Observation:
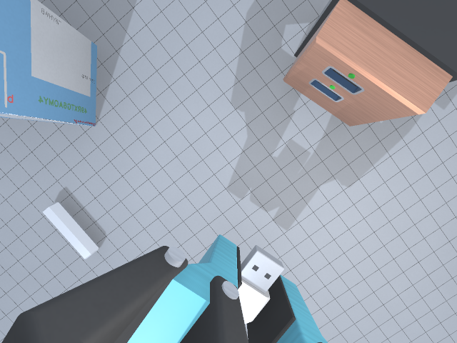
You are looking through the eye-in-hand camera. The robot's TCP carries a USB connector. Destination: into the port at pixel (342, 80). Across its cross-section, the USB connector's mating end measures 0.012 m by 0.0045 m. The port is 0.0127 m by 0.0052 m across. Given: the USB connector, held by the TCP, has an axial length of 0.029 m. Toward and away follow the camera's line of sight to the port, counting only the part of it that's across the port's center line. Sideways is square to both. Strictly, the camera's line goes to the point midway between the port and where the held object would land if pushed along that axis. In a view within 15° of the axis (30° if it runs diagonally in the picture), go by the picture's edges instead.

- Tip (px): [270, 256]
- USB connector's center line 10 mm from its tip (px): [253, 277]
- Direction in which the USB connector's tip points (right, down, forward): [0.57, -0.81, -0.12]
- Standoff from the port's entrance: 63.7 mm
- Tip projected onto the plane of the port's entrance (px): [379, 102]
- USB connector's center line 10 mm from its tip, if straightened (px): [254, 278]
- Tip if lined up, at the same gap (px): [238, 234]

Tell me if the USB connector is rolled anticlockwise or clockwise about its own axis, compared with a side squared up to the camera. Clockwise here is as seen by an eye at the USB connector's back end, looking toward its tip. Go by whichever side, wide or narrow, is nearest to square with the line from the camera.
Clockwise
